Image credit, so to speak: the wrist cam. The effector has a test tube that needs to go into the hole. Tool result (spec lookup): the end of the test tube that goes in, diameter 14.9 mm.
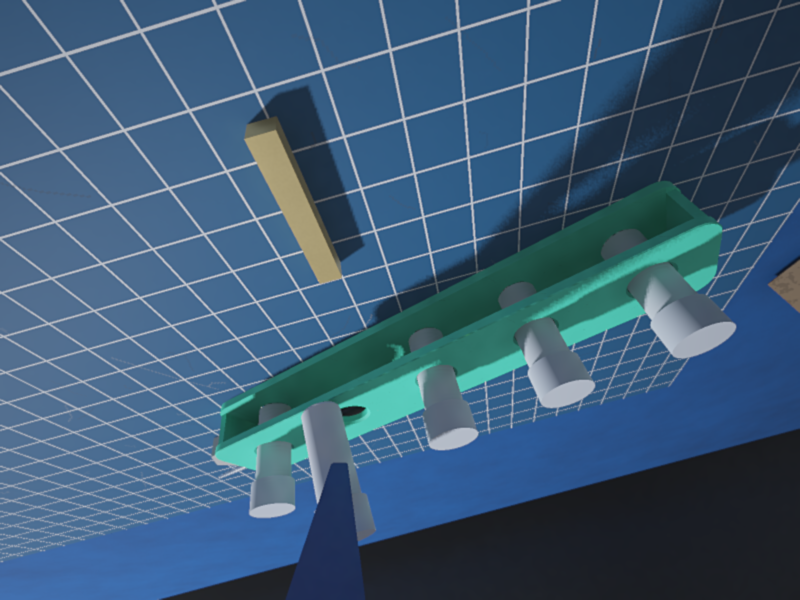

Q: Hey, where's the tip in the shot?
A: [320, 410]

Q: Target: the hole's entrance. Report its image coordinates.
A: [350, 415]

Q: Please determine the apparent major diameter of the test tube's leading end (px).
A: 35

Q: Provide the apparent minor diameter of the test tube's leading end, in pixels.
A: 15

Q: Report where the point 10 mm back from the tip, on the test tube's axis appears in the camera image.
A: [325, 434]

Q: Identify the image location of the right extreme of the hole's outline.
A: [367, 413]

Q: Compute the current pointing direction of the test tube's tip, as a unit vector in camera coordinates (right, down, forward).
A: [-0.32, -0.74, 0.59]

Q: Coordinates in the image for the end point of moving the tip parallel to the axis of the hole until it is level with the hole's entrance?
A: [320, 402]

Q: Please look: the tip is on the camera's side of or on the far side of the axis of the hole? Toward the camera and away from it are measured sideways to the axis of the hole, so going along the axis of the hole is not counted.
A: Camera's side

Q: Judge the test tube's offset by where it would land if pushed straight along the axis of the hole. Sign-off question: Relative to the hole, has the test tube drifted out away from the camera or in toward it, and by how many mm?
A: In toward the camera, 14.6 mm

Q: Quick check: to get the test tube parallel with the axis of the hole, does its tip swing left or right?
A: Right

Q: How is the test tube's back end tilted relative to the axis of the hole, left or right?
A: Right

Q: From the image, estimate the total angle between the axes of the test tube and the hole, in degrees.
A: 9
